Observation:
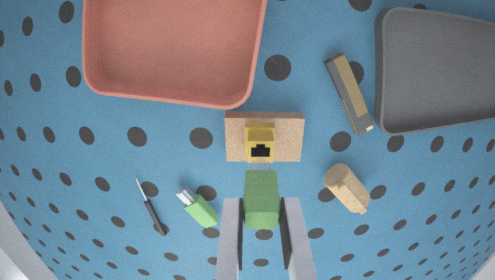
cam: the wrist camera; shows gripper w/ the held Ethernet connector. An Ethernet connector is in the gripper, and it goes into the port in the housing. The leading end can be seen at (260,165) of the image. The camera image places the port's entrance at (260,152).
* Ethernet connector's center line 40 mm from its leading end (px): (261,208)
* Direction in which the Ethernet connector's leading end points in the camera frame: [0.03, -0.44, 0.90]
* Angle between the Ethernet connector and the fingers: 3.5°
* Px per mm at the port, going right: 1.6
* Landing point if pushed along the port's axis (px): (260,158)
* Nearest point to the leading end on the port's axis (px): (261,158)
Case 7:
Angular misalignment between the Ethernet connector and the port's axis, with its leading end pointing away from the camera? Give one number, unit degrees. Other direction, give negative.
1.8
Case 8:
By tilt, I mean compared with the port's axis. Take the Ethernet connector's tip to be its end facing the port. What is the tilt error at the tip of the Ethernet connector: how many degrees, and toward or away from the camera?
1.8° away from the camera
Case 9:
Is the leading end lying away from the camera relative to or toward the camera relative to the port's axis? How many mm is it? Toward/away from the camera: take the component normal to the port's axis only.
Away, 4.9 mm
